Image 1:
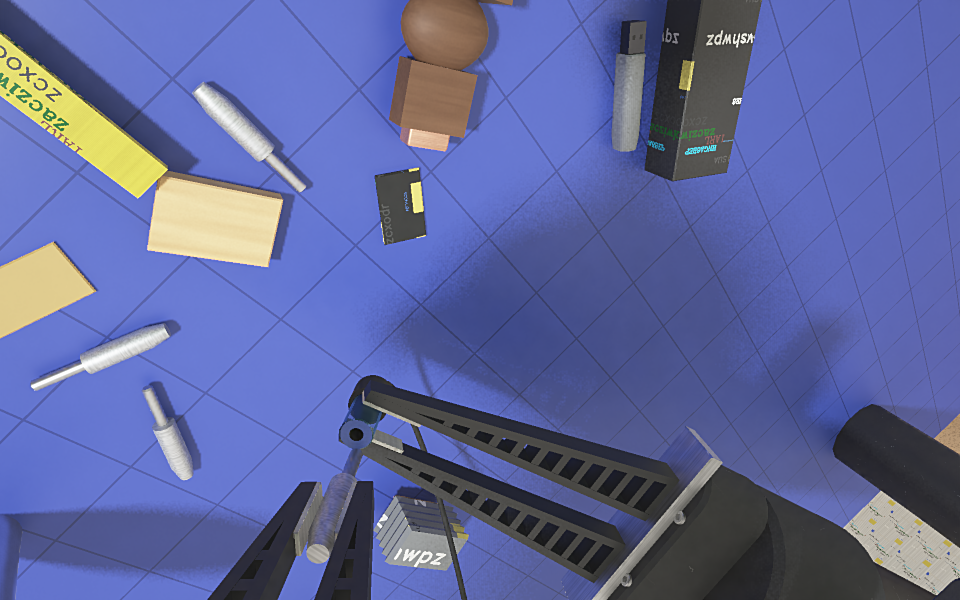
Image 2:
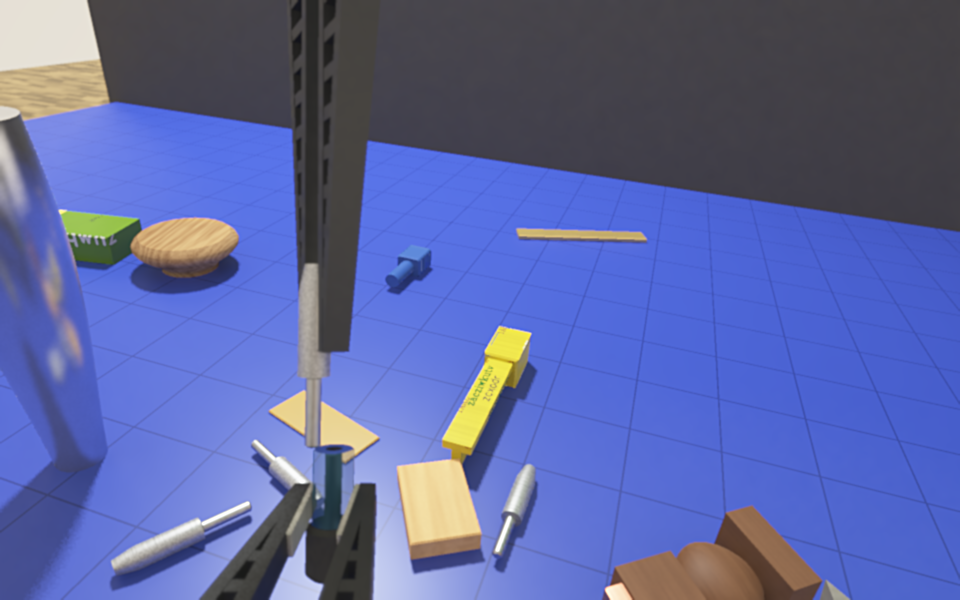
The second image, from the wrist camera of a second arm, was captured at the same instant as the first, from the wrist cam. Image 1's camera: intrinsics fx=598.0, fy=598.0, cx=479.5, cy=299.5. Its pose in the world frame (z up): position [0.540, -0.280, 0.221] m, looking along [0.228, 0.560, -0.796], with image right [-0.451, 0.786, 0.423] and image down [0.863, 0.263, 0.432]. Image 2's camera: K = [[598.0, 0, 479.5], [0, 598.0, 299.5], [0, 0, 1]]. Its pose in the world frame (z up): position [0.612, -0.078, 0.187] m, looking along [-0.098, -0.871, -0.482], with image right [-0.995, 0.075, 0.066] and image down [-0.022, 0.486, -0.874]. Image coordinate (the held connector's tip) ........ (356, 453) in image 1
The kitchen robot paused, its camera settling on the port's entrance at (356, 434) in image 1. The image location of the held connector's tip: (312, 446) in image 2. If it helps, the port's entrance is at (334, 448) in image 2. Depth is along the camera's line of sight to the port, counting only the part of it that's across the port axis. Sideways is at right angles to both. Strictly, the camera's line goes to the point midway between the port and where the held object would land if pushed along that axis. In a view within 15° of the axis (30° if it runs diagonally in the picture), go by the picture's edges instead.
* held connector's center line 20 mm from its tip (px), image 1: (342, 490)
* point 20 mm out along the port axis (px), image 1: (341, 469)
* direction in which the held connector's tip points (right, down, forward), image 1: [0.00, -0.26, 0.97]
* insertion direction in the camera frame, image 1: [0.00, -0.26, 0.97]
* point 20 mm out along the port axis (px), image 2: (335, 371)
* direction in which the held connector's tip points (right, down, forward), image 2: [-0.02, 1.00, 0.02]
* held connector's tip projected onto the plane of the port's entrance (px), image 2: (312, 451)
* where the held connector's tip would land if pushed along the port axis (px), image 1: (357, 451)
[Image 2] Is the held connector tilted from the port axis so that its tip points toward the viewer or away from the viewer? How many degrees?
0°
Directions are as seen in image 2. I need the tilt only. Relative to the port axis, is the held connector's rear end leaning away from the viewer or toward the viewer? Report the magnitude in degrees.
0°
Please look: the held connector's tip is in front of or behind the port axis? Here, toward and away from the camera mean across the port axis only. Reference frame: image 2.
in front
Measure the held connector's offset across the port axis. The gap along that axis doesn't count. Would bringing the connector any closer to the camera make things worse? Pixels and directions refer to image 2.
Yes
